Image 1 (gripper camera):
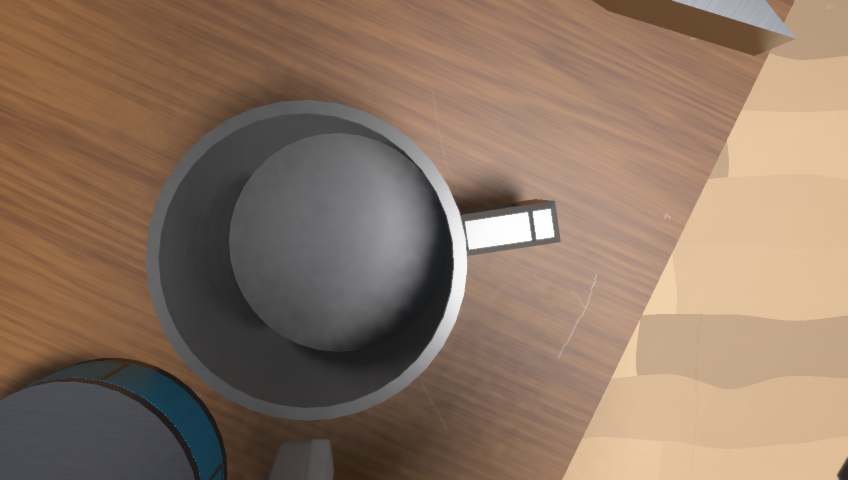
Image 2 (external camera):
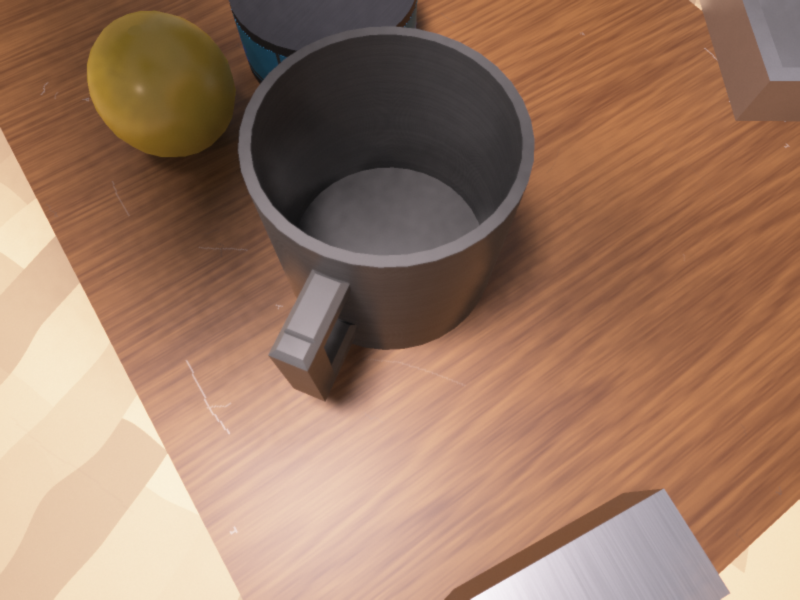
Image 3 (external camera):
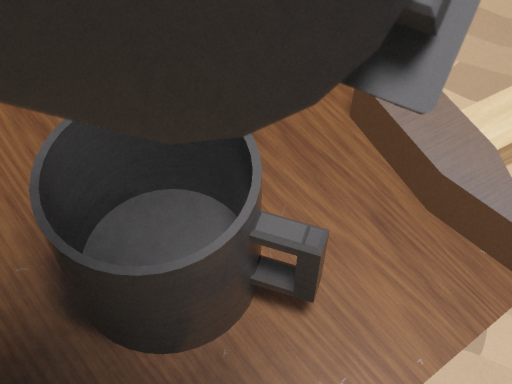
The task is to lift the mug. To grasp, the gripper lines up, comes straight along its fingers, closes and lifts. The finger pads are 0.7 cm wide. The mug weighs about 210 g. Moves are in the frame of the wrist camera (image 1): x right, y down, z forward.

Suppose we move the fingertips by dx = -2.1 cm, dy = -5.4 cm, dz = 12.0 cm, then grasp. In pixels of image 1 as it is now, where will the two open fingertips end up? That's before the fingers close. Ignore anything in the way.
(310, 149) and (539, 151)

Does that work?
Yes

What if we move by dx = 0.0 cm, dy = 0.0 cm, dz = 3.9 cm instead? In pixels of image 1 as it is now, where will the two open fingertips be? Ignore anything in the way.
(358, 392) and (723, 395)
